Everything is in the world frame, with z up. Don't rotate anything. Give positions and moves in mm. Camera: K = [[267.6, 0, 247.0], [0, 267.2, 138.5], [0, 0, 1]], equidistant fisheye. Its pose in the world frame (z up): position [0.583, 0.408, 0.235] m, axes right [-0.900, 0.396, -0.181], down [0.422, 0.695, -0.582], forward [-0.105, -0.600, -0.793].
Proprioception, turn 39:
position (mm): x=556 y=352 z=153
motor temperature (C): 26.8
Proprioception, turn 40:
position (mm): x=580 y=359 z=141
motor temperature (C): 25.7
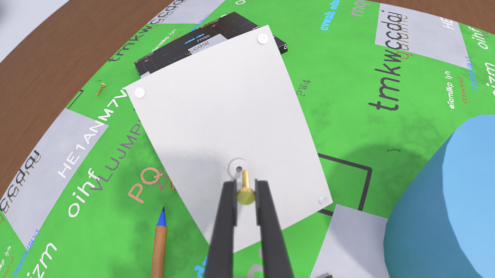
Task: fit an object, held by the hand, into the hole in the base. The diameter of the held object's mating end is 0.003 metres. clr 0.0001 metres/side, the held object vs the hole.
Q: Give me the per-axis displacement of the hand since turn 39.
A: x=24 y=7 z=-12

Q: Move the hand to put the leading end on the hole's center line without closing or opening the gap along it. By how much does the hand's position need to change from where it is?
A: x=2 y=1 z=-1
